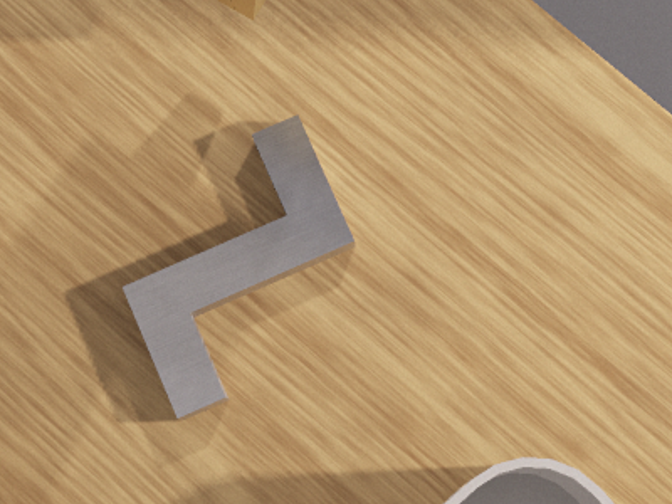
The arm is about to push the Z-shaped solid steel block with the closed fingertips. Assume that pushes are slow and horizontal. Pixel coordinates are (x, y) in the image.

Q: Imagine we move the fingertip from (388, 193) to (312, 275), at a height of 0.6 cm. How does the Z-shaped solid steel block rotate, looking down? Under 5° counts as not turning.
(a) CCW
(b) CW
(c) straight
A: b
